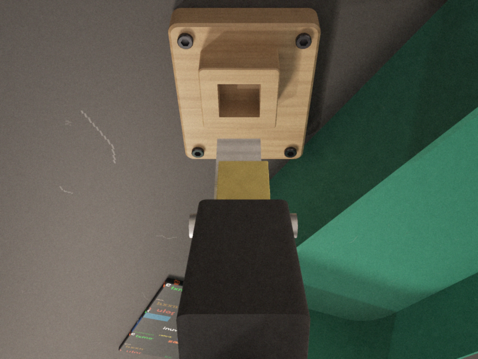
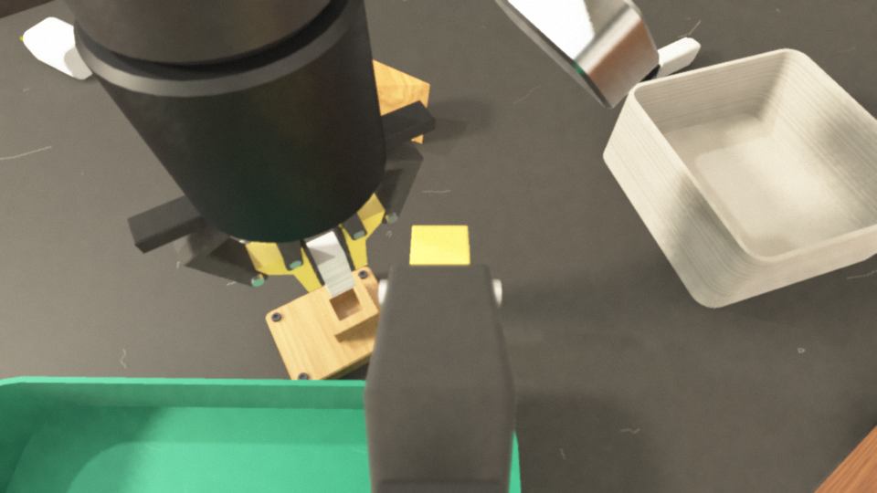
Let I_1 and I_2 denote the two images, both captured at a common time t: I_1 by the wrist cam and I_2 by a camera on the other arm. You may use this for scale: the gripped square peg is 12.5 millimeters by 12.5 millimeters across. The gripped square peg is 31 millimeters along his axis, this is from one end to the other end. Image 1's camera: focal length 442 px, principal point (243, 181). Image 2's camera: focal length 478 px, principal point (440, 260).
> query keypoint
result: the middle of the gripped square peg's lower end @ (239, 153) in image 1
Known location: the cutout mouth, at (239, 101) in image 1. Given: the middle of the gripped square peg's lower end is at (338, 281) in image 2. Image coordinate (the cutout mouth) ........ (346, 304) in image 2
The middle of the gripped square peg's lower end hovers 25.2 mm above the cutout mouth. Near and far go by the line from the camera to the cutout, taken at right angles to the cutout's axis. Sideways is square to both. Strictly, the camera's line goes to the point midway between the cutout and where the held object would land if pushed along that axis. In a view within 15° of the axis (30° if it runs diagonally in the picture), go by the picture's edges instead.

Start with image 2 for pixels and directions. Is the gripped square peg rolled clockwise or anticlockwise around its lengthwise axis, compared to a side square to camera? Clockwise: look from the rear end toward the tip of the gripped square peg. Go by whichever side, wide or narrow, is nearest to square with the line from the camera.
anticlockwise

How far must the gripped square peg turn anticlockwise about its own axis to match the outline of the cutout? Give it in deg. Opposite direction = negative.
0

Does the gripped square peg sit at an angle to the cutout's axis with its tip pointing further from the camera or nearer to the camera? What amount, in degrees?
0°
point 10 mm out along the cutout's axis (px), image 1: (239, 121)
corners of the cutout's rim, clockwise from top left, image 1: (217, 84), (261, 84), (259, 117), (219, 117)
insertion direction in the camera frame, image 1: [0.00, -0.76, 0.65]
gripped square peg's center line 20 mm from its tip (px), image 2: (330, 261)
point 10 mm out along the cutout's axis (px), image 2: (343, 296)
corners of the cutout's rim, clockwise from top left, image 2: (328, 299), (353, 287), (364, 308), (339, 321)
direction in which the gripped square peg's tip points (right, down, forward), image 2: [0.01, 0.50, 0.87]
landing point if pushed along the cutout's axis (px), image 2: (347, 303)
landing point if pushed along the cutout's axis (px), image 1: (239, 99)

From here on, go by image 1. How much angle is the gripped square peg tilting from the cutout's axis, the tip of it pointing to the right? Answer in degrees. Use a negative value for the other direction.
0
